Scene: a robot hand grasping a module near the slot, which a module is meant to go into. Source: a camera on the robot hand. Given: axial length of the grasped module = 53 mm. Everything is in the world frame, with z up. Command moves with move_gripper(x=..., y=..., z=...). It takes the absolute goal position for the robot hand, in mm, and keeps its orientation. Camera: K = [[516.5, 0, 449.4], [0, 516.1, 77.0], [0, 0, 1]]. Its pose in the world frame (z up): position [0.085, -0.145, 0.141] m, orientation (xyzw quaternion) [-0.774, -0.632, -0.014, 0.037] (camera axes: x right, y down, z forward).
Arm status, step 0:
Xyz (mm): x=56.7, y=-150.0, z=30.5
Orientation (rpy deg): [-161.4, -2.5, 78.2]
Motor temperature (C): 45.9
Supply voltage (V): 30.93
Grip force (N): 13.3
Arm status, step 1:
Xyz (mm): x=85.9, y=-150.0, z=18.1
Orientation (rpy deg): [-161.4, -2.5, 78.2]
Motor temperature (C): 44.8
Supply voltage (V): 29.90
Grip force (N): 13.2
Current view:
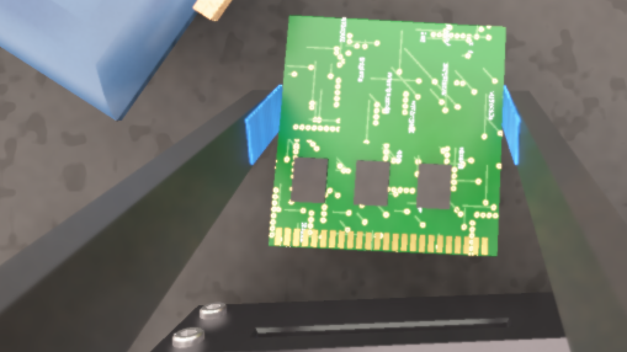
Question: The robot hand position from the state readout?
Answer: x=85.9, y=-150.0, z=18.1
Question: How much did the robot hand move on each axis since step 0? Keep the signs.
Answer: x=29.2, y=0.0, z=-12.4
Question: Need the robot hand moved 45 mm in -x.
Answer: move_gripper(x=40.9, y=-150.0, z=18.1)
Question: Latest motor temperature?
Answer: 44.8 C
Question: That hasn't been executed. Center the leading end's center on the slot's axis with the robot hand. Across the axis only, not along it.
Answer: move_gripper(x=86.0, y=-149.6, z=25.6)
